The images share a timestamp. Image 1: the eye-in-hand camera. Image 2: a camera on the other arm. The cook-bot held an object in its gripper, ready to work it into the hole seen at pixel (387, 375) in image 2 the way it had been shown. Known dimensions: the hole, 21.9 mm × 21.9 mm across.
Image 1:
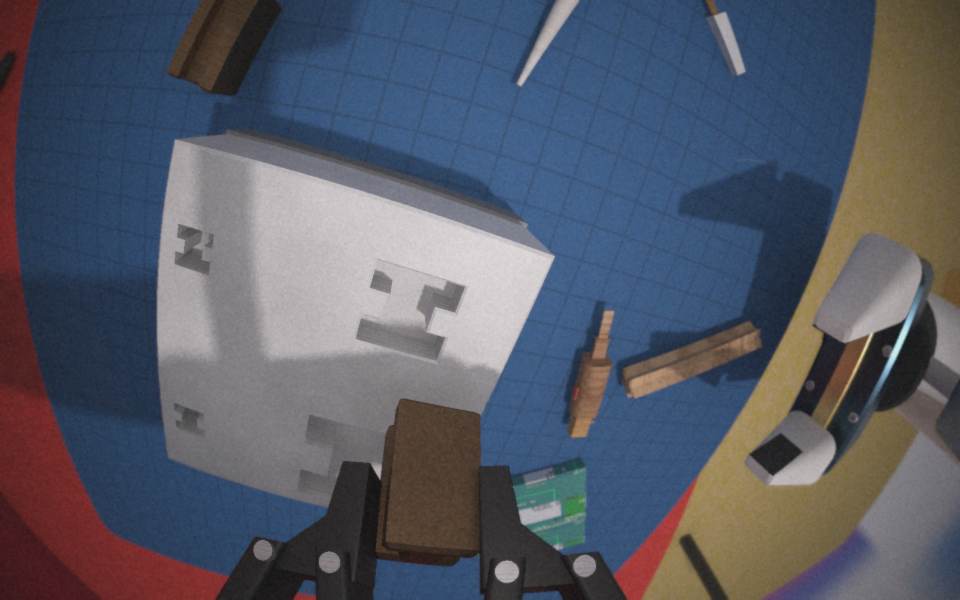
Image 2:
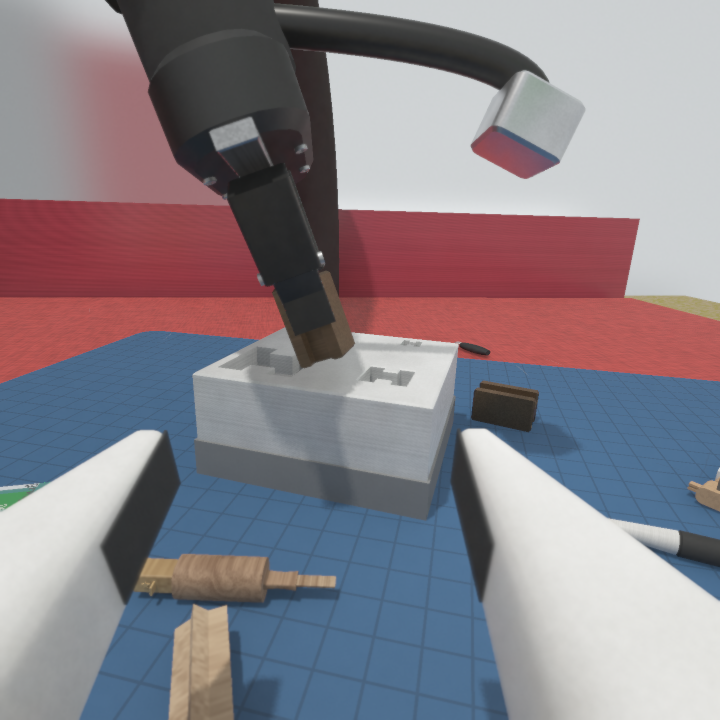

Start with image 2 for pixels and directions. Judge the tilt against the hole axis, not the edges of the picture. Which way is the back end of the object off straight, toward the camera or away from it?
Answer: Away from the camera, by 5.9°.
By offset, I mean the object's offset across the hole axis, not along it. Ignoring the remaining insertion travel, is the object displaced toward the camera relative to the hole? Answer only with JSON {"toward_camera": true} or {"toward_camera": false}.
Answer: {"toward_camera": true}
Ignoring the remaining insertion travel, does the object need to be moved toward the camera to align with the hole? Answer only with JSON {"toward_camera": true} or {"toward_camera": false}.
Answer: {"toward_camera": false}
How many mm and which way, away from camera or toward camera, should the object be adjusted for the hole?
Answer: 5.6 mm away from the camera.
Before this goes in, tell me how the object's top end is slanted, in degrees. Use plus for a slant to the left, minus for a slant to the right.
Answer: +21.0°
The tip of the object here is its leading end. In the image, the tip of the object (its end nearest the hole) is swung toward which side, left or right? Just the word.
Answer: right
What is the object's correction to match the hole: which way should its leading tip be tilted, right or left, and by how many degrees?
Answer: Left, 21.0 degrees
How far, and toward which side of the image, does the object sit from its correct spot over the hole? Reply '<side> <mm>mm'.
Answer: left 26.0mm
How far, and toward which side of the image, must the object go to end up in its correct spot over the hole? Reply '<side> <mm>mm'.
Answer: right 26.0mm
